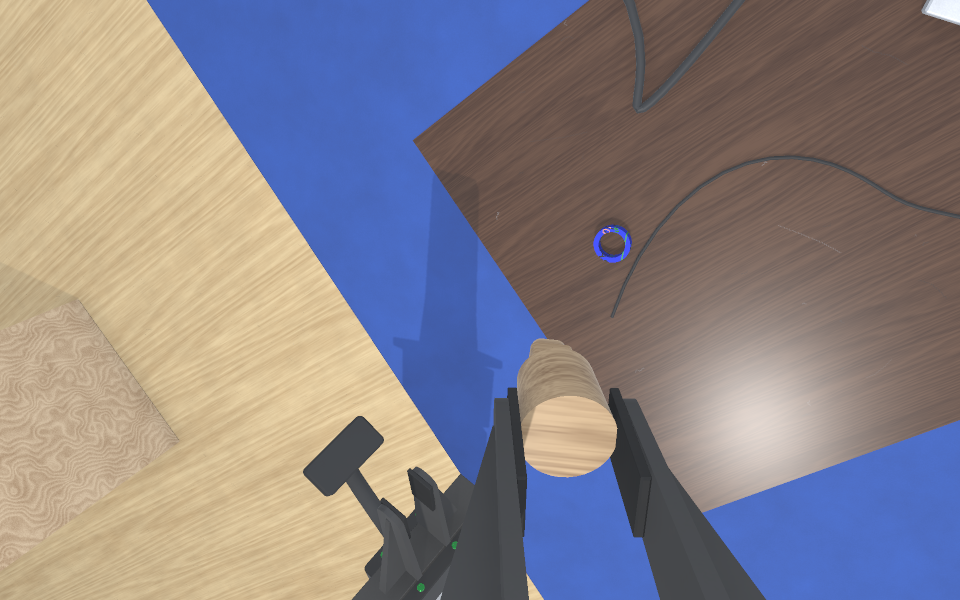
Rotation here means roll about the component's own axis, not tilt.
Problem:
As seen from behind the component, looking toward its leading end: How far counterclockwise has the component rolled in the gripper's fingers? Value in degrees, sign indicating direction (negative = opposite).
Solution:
-6

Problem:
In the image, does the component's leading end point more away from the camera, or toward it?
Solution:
Away

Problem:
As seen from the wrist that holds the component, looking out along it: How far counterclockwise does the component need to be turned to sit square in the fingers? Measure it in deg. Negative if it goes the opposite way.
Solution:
6
